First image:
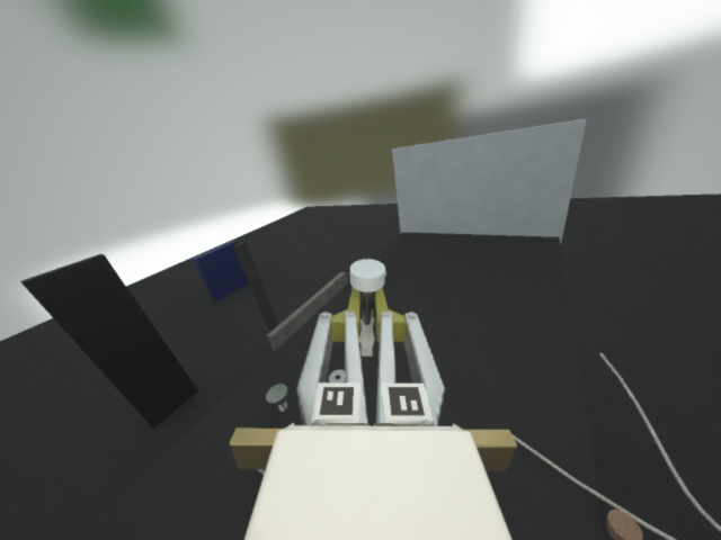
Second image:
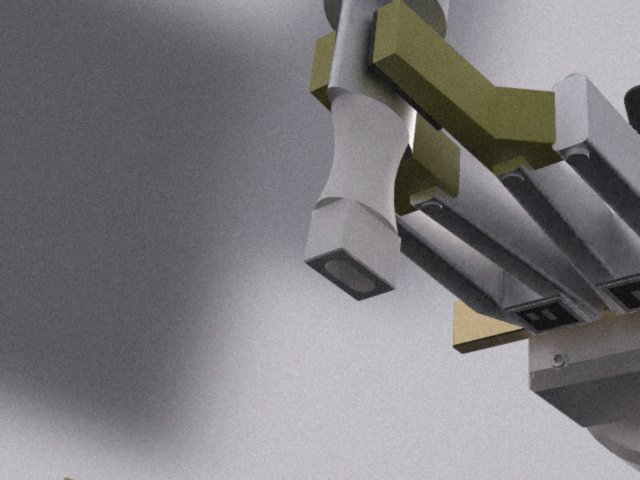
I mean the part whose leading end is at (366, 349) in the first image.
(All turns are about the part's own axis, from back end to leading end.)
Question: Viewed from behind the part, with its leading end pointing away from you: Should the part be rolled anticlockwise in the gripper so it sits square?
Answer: Yes
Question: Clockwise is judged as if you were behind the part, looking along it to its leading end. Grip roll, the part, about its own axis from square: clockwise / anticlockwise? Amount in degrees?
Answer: 2° clockwise
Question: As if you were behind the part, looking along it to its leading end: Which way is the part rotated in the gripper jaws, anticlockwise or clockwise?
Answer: Clockwise
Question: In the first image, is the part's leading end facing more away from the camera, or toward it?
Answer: Away
